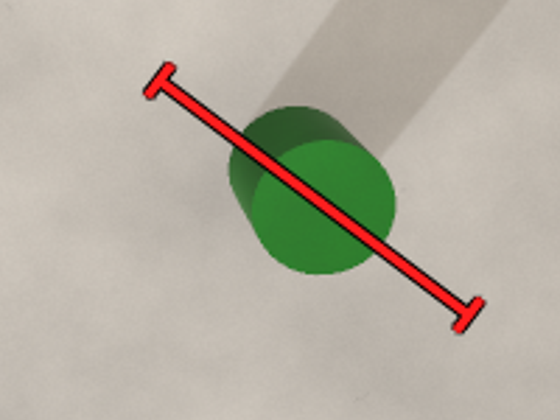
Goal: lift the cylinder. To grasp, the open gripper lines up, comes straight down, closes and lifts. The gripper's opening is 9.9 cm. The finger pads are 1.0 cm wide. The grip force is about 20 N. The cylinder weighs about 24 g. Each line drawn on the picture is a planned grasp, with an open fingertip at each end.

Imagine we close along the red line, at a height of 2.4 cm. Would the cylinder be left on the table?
No.
